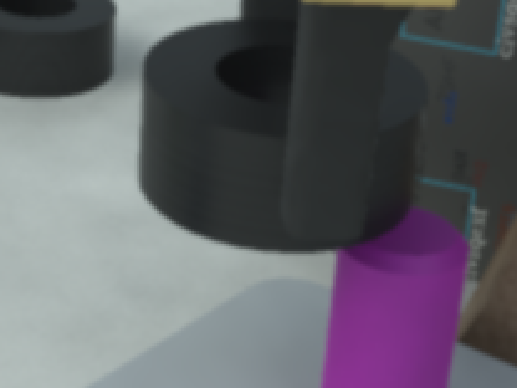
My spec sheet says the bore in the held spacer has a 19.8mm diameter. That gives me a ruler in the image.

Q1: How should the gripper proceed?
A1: Move the held spacer 18.7 mm right and 8.3 mm to the near side. Then guide it straight on.
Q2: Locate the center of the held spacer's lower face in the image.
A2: x=277, y=183
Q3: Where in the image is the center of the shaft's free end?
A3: x=405, y=230
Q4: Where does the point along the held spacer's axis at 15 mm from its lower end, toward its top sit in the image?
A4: x=286, y=88
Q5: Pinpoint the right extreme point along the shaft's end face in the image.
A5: x=457, y=235
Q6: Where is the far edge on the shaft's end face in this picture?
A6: x=406, y=206
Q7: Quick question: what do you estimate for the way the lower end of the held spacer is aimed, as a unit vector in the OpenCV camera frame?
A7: [-0.13, 0.87, 0.47]
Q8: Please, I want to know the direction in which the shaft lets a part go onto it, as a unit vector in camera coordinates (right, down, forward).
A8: [-0.13, 0.89, 0.44]
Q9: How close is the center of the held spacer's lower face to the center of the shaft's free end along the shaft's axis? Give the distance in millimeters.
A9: 0.8 mm
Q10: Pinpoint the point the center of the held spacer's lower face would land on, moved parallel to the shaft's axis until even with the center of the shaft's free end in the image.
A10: x=276, y=188
